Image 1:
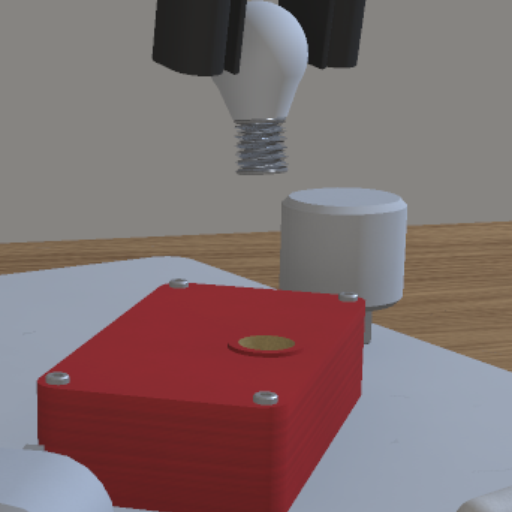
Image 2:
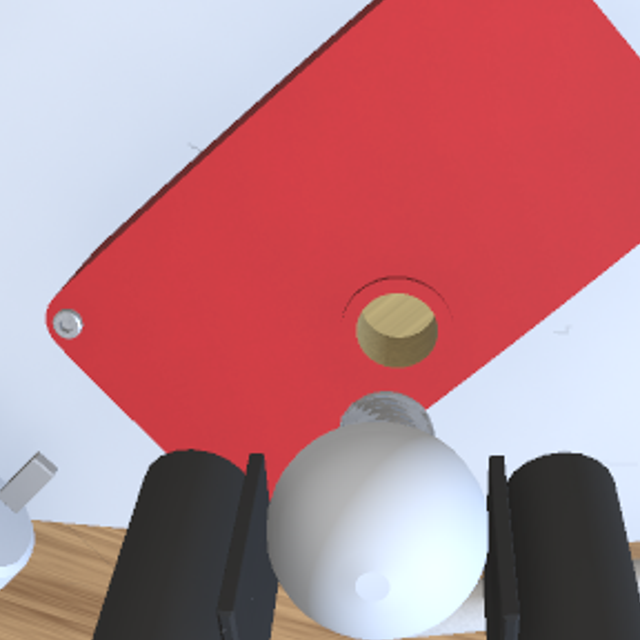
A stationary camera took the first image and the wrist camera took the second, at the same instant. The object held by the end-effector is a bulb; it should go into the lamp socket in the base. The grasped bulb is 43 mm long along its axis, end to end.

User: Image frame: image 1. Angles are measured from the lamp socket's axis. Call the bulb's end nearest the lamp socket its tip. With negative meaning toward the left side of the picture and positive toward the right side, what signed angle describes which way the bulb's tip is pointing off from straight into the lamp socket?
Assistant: +4.2°
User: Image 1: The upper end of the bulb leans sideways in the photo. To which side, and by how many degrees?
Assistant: Left, 4.2°
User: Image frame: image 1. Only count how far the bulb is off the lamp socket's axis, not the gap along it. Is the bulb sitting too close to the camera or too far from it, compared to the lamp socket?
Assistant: Too far
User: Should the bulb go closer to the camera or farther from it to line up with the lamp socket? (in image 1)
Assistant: Closer
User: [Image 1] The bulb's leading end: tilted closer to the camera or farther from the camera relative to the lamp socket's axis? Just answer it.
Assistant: Closer
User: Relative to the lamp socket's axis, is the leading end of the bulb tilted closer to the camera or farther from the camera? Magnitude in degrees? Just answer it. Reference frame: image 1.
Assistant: Closer, 5.2°
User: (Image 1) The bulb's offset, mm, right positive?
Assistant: -2 mm
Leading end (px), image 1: (262, 173)
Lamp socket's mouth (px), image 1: (266, 342)
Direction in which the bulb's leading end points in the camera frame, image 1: [0.05, 0.97, 0.22]
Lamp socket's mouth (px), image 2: (397, 331)
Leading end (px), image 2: (387, 433)
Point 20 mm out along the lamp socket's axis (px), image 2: (394, 379)
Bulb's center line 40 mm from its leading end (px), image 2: (374, 573)
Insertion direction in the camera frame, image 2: [0.00, -0.26, 0.97]
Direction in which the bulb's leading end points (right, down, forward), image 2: [0.00, -0.15, 0.99]
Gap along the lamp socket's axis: 45 mm
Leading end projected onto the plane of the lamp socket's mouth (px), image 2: (394, 314)
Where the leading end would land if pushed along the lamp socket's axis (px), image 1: (257, 340)
